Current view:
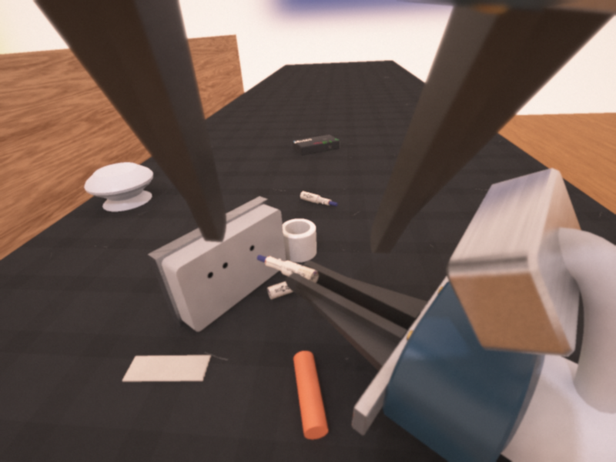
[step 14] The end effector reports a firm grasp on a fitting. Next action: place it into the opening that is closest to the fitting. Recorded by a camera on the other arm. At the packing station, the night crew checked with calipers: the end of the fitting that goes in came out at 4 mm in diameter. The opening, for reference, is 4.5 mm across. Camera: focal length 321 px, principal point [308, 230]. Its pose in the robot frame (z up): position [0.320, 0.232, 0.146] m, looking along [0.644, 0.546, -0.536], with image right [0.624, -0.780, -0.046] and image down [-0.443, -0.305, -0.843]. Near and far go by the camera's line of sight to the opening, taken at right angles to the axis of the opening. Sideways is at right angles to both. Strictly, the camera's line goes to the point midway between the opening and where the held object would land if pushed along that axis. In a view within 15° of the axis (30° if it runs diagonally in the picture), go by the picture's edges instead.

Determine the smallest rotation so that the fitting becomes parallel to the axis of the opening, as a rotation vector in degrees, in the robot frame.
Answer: [5, 0, -3]
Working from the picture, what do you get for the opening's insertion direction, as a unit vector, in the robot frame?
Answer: [0.00, 1.00, 0.00]
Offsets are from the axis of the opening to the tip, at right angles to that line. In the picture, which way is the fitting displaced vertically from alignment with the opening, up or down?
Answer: Down
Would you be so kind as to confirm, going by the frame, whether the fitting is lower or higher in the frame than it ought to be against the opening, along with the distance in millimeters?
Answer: Lower, 3.7 mm
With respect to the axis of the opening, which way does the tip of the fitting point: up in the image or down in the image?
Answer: down
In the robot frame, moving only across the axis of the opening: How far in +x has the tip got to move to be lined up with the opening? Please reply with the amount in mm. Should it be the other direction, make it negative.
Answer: 4.9
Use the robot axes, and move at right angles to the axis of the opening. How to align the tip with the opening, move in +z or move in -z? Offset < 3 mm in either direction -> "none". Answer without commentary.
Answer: none
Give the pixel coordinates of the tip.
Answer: [258, 257]
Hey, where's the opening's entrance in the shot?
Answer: [252, 248]
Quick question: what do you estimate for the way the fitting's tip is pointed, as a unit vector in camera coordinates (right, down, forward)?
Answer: [-0.80, -0.22, 0.56]
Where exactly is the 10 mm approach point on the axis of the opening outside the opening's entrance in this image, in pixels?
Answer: [261, 252]
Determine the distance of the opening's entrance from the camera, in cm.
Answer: 23.2 cm
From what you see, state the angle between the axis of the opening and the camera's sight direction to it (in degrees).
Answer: 49°
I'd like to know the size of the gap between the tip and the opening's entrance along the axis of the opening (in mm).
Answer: 12.1 mm
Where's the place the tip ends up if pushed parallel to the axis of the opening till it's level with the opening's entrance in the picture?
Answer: [246, 251]
